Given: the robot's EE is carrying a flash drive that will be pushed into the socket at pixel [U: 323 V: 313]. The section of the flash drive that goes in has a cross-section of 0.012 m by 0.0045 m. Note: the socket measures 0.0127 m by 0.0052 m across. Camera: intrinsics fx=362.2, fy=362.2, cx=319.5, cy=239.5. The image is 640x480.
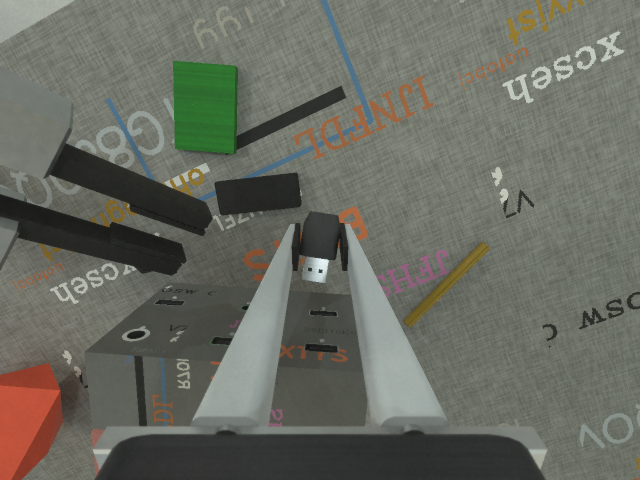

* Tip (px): [313, 281]
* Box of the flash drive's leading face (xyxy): [301, 278, 325, 283]
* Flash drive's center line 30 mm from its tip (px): [322, 221]
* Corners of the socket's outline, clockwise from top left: [310, 310], [336, 312], [336, 316], [309, 314]
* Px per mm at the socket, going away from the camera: 0.9
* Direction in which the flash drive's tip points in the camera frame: [-0.16, 0.99, 0.01]
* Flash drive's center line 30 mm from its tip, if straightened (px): [316, 221]
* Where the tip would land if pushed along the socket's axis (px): [312, 303]

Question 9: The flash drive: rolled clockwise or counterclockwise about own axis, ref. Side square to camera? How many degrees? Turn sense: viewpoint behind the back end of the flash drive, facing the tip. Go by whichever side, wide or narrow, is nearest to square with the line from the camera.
Counterclockwise, 2°

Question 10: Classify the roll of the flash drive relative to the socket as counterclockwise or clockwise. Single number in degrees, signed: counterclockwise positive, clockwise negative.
2

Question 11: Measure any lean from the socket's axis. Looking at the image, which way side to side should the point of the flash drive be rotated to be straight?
Right

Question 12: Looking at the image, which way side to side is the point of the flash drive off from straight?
Left

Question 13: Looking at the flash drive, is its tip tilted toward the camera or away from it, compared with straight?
toward

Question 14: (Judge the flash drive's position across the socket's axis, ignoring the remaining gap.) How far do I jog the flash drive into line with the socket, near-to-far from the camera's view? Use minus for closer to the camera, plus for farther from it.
-11.0 mm
